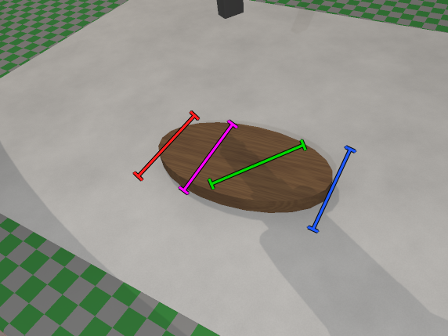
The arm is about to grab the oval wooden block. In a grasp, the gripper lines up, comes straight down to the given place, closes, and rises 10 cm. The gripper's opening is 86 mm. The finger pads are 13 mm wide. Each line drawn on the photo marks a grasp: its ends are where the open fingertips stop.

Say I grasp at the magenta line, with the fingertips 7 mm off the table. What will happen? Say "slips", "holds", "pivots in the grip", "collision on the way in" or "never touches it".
holds
